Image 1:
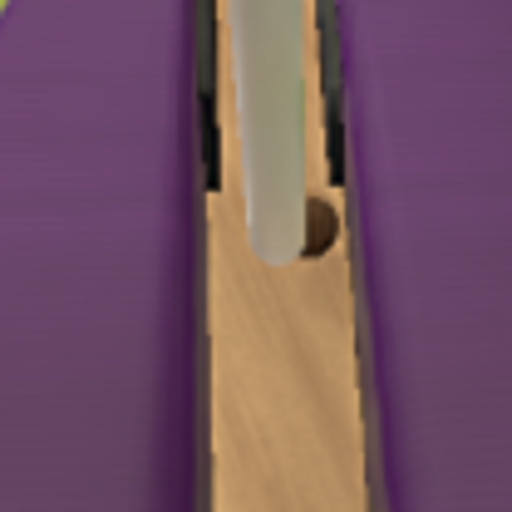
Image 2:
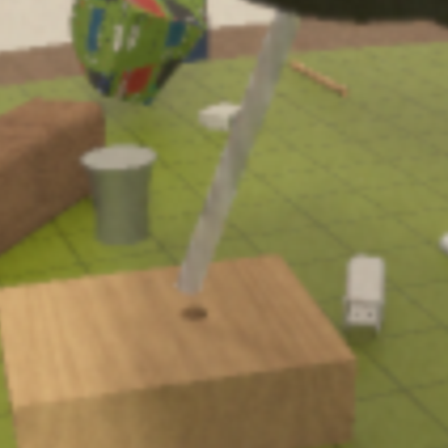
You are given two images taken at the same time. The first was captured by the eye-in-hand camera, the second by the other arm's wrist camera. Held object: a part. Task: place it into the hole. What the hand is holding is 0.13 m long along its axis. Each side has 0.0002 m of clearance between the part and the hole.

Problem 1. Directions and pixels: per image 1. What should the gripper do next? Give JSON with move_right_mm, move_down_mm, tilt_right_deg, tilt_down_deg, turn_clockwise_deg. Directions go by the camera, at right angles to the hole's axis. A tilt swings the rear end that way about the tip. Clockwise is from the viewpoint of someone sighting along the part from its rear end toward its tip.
{"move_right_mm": 0.8, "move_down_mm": -3.1, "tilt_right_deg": -20, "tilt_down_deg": 1, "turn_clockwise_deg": 0}
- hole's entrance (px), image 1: (309, 225)
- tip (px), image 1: (277, 234)
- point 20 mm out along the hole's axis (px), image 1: (246, 174)
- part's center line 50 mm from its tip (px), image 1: (268, 63)
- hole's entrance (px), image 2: (194, 313)
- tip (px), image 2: (187, 288)
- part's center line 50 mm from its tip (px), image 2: (251, 114)
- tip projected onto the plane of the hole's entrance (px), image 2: (188, 318)
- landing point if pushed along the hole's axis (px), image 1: (303, 255)
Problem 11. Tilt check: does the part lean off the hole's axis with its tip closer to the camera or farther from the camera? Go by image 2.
farther
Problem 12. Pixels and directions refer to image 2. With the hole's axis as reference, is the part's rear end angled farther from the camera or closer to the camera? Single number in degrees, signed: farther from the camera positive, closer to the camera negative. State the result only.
-4
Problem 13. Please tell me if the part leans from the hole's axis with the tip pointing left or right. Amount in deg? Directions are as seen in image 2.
left, 19°
